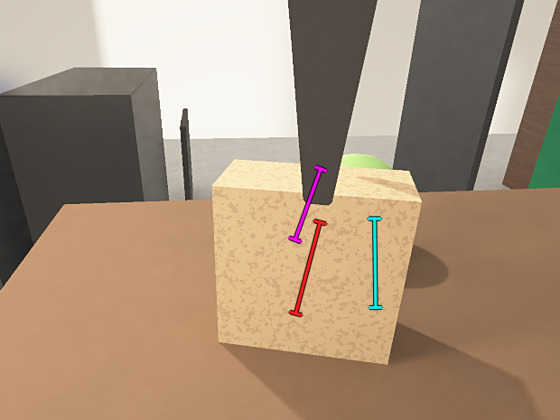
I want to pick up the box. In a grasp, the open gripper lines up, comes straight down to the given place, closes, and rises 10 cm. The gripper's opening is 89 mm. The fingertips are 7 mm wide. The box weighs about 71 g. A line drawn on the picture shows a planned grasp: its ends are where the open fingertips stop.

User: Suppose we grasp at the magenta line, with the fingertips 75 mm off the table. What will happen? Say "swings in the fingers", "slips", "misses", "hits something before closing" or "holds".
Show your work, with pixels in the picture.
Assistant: Open fingertips: (295, 239) and (320, 168)
Way in: clear.
The fingers overlap it by 9 mm from their tips.
Width at the pads: 40 mm
Once gripped, the pads press on it head-on.
Weight: about 71 g
Center of mass: (309, 260), 3 mm horizontally from the middle of where it's gripped
The pads can hold that.
Answer: holds
